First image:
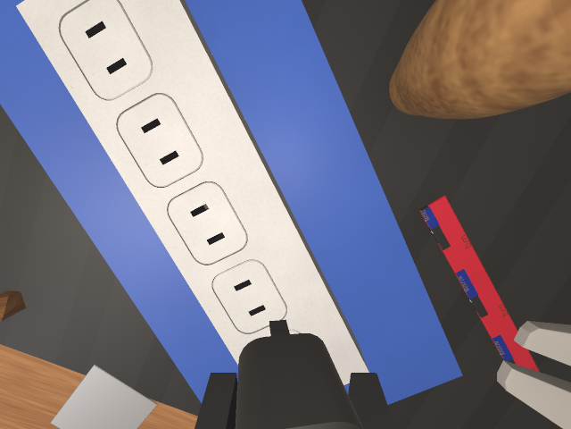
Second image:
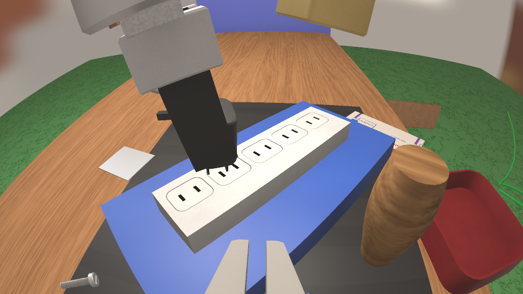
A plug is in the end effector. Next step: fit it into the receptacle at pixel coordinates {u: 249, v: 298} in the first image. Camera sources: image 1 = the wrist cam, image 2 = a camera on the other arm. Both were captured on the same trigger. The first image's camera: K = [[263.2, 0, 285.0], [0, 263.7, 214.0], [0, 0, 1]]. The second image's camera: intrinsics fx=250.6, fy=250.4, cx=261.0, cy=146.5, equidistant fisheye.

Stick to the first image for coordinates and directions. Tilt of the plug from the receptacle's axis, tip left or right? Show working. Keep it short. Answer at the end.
Tip at (277, 337)
30 mm back along its center line: (290, 406)
If it were straight, that would be at (273, 412)
The difference has a component of 16.1 px right
At about 3.78 px/mm, that's 16.1 / 3.78 = 4.3 mm
Its tail end leans asin(4.3 / 30) = 8° that way, so its tip points left
Final answer: Left
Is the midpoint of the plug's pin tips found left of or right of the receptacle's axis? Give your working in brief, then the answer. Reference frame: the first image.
Tip at (277, 337), receptacle at (249, 298)
Gap along the axis ≈ 12.2 mm
Pushed straight in, it lands at (279, 318)
Its miss has a component of 31.9 px right
Scale that way ≈ 2.39 px/mm
Offset = 31.9 / 2.39 = 13.3 mm
Final answer: Right
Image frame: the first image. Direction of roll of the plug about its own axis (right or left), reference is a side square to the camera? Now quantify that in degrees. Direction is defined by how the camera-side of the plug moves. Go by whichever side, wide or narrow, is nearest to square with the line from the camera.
Right, 9°
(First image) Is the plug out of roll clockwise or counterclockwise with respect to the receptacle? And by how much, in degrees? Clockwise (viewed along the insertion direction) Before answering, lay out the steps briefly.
Across its tip, its midline runs from (269, 338) to (286, 336)
Matched to the receptacle, that would run from (270, 341) to (285, 333)
So it's rolled about 26° clockwise
Final answer: Clockwise, 26°
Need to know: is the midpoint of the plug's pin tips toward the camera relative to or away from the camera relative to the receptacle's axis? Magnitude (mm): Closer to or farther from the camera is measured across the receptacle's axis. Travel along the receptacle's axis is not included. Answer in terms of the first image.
Away, 7.1 mm
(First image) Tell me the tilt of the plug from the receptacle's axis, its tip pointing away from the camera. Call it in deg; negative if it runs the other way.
4
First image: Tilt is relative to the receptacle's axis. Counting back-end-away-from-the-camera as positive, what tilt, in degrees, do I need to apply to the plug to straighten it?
4 degrees
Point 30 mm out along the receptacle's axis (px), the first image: (235, 348)
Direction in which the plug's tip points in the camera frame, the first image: [-0.14, -0.15, 0.98]
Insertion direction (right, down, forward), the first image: [0.01, -0.20, 0.98]
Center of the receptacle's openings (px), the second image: (228, 170)
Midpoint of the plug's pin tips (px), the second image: (217, 170)
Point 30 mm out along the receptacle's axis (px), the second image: (224, 136)
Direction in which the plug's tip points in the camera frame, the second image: [-0.07, 0.74, 0.67]
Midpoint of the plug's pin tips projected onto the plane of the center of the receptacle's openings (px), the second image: (219, 183)
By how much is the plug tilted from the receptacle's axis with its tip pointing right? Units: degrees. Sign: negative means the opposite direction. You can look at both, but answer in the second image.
-4
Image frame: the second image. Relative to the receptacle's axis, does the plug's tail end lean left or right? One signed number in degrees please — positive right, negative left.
4
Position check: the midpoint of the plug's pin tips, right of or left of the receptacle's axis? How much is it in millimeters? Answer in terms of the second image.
Left, 8.1 mm
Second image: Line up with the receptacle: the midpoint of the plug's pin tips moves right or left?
Right
